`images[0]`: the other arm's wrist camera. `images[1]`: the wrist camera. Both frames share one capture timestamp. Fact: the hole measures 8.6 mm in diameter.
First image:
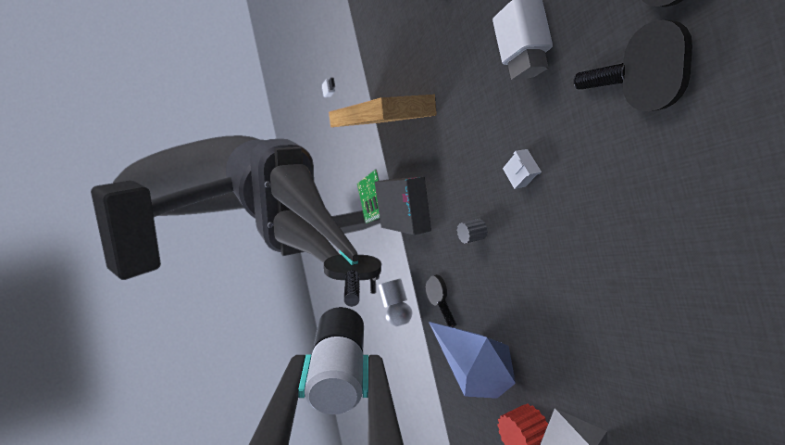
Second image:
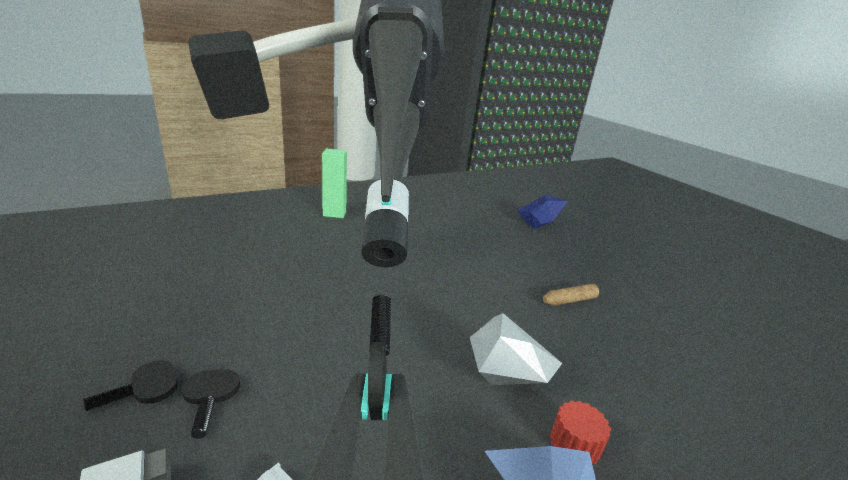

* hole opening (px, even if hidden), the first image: [341, 326]
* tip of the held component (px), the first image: [351, 300]
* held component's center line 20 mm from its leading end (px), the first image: [352, 279]
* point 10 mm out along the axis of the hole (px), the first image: [342, 312]
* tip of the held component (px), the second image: [381, 298]
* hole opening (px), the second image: [384, 254]
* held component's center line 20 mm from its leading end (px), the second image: [379, 343]
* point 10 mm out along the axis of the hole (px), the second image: [382, 272]
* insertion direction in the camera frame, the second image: [0.00, -0.77, 0.63]
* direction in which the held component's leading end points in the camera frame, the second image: [-0.03, -0.76, 0.65]
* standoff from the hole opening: 0.0206 m
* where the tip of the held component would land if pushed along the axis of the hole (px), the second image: [384, 259]
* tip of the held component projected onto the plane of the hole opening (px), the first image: [349, 326]
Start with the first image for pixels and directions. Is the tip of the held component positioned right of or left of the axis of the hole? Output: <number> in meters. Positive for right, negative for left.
0.0037
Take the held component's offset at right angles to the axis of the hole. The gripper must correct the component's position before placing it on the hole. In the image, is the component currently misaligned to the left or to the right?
To the right
